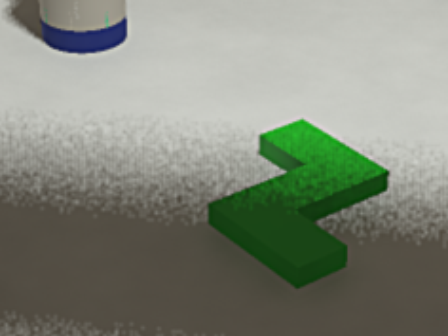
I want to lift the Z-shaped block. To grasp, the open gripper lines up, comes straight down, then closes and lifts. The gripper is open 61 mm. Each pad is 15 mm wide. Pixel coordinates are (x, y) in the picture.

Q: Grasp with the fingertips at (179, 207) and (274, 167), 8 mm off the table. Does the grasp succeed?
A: No.
